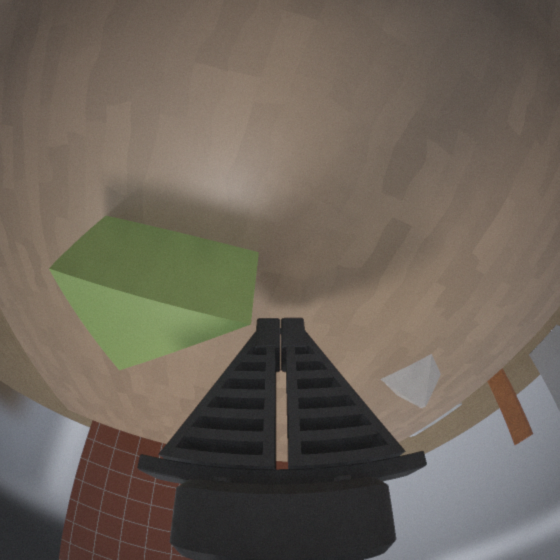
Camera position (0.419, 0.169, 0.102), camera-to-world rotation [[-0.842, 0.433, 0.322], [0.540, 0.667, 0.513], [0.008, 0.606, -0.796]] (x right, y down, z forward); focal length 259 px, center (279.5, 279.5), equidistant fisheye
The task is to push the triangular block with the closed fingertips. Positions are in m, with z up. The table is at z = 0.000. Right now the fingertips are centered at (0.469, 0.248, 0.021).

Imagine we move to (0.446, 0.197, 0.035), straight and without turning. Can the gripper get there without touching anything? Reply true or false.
false

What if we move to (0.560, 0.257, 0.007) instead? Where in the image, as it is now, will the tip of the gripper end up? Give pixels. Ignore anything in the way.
(177, 367)

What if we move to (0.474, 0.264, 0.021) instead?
(288, 352)
